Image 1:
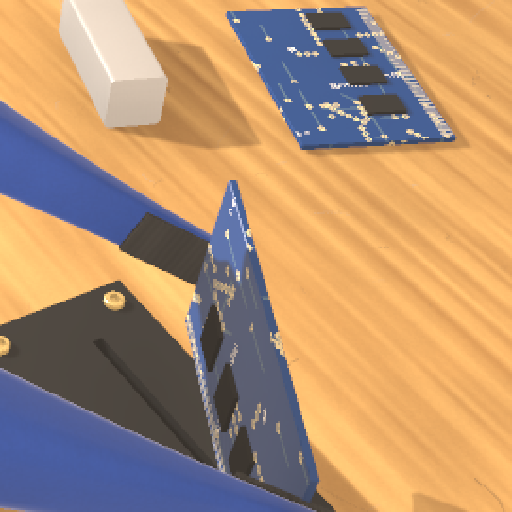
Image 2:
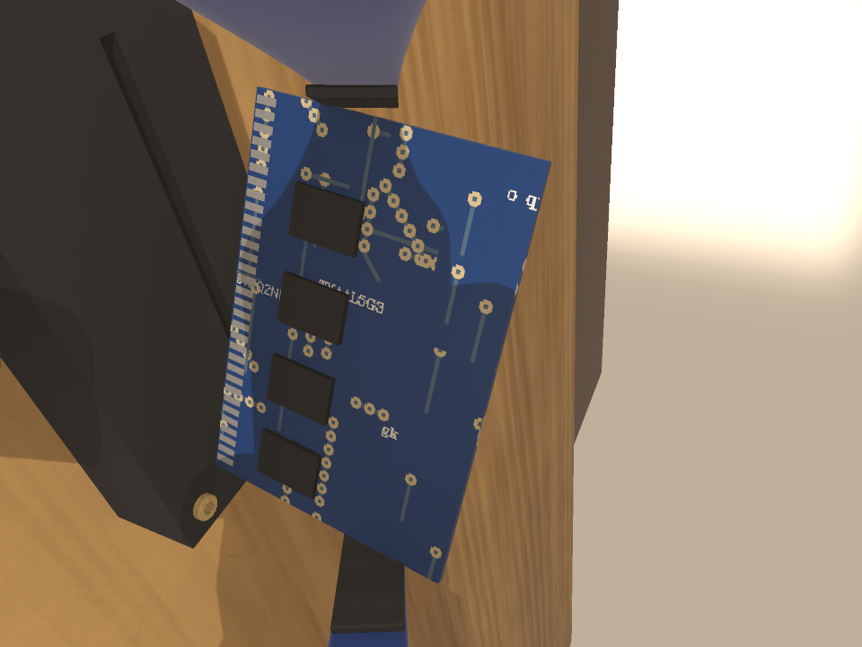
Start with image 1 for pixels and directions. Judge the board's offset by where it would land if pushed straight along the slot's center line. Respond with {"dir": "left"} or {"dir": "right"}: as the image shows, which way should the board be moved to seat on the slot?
{"dir": "left"}

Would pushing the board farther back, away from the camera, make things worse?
No

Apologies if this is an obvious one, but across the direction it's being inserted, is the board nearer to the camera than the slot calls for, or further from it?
nearer

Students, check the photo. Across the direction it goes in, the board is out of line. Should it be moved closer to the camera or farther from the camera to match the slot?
Farther

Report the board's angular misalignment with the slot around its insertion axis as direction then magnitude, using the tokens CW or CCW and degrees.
CW 26

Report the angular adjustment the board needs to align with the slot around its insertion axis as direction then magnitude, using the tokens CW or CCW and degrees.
CCW 26

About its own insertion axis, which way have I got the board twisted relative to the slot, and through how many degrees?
Clockwise, through 26 degrees.

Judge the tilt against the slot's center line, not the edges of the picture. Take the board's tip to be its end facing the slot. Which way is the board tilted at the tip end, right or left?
Left

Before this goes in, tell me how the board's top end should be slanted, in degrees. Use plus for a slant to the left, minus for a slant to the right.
+3°

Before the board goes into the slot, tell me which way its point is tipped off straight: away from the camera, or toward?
Away
